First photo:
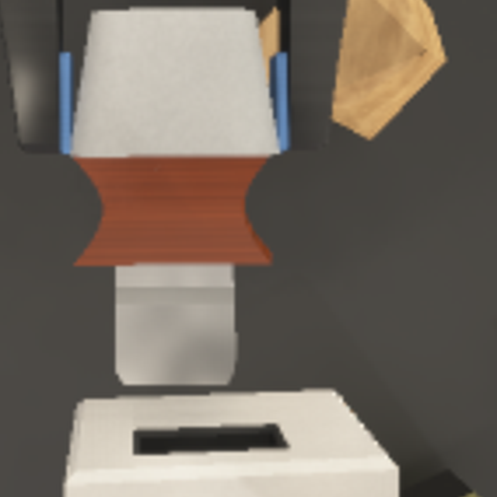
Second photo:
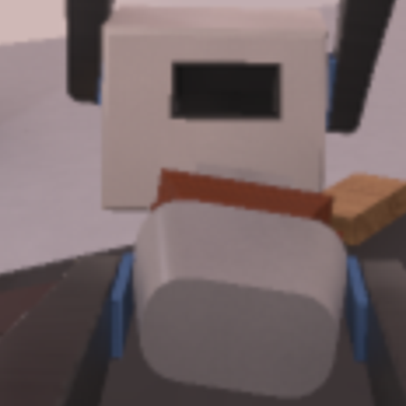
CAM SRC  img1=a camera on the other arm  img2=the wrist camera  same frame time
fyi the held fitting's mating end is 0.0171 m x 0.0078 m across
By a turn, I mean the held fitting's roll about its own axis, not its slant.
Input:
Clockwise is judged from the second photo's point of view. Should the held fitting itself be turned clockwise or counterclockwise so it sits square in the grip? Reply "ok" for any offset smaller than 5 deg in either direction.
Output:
Counterclockwise
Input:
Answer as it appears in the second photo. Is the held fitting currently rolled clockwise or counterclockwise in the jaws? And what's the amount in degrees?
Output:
Clockwise, 8 deg
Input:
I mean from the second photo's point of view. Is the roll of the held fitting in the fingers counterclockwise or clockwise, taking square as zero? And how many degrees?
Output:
Clockwise, 8 deg
